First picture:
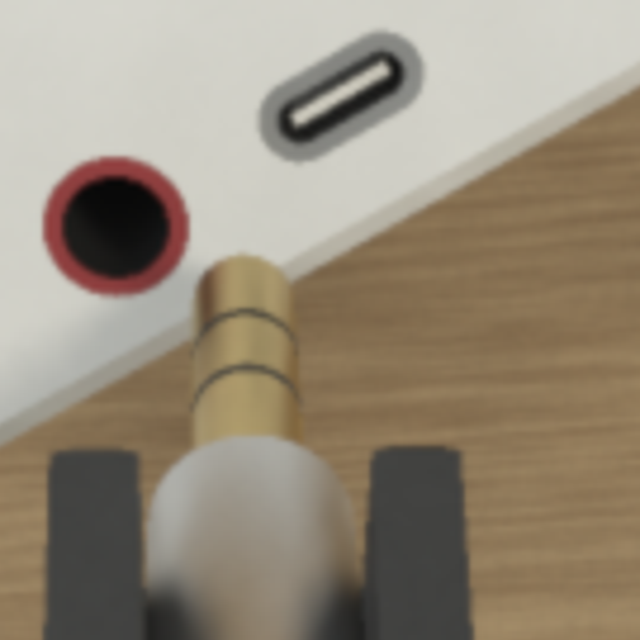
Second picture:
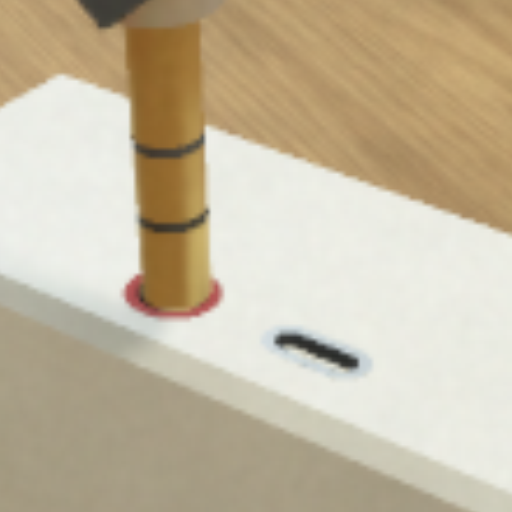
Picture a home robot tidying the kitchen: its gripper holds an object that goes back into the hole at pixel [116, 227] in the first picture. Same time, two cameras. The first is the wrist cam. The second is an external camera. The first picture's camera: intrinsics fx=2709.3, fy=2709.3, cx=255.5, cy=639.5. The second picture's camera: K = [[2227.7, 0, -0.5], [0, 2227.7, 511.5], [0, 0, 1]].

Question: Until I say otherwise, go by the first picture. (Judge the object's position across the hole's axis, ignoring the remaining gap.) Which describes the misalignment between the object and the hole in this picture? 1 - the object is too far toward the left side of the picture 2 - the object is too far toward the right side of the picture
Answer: 2

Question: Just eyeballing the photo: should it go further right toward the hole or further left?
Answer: It should go further left.

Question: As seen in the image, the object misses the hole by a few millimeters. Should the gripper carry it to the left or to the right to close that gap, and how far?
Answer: To the left, 8.2 mm

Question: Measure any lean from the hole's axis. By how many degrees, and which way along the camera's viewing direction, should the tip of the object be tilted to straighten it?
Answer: 4.2° away from the camera

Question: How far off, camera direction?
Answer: 2.6 mm too far from the camera.

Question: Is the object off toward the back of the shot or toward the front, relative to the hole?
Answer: Toward the back

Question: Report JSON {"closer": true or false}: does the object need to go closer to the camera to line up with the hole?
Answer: {"closer": true}
